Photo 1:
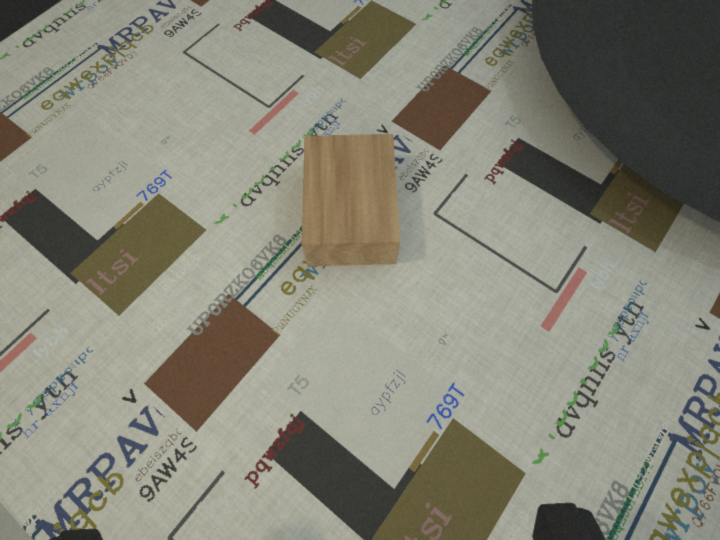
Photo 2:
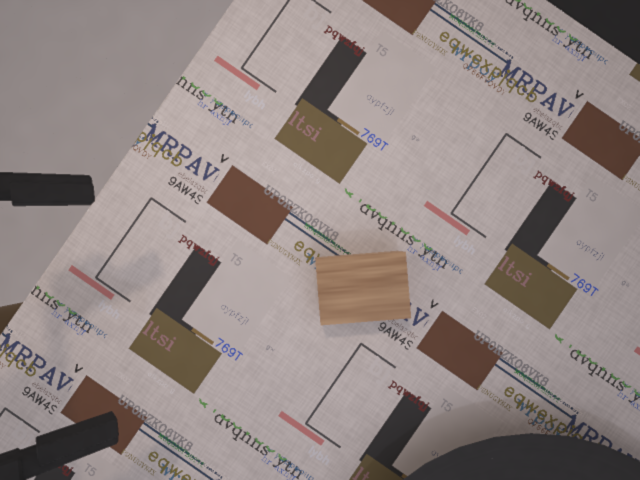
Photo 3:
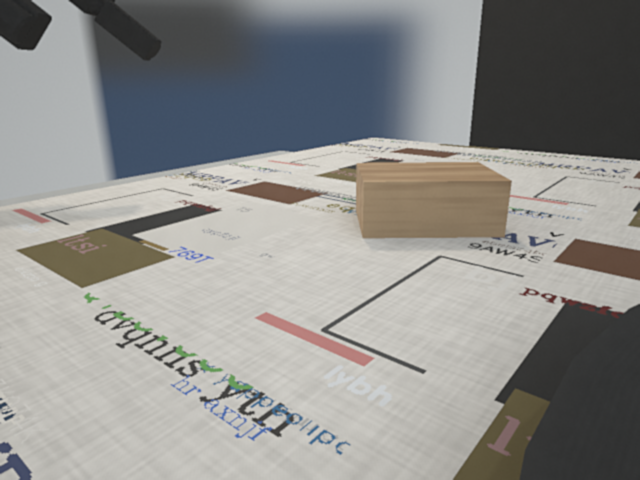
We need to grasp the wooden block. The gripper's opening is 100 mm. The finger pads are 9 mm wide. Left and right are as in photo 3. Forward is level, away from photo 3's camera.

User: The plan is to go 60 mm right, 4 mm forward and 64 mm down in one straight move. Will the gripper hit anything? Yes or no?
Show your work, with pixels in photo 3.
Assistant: Path of the gripper's tip: (110, 44) to (267, 196)
Height above the table: 74 mm to 10 mm
Nothing is in the way.
Answer: No
